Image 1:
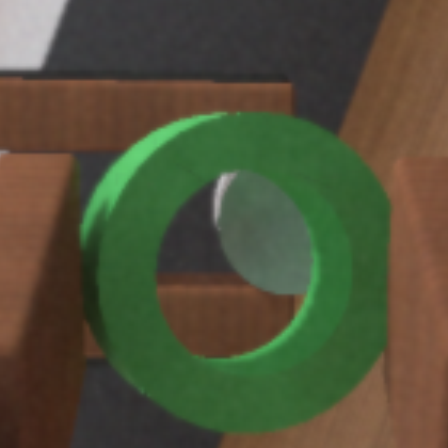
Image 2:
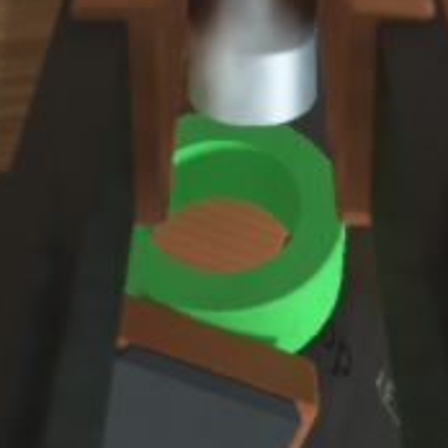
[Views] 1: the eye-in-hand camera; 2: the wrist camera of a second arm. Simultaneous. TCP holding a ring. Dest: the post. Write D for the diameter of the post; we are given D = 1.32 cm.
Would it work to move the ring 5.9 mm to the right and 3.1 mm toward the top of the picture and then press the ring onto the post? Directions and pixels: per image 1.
Not yet. Swing the ring's back end 18° to the left, pivoting on its leading end. Then make that move, and guide it straight on.
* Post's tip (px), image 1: (290, 222)
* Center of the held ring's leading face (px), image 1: (222, 262)
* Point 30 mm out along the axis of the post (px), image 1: (296, 237)
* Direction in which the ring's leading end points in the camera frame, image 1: [-0.29, 0.01, 0.96]
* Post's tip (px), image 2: (252, 94)
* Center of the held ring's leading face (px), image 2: (221, 202)
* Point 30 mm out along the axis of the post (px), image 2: (252, 343)
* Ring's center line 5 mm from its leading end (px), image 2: (220, 234)
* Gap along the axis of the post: 8.9 mm
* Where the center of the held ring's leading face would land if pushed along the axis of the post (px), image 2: (220, 121)
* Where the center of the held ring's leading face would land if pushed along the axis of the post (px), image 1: (226, 256)
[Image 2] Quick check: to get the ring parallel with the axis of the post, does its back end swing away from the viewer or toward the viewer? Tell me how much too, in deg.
18° toward
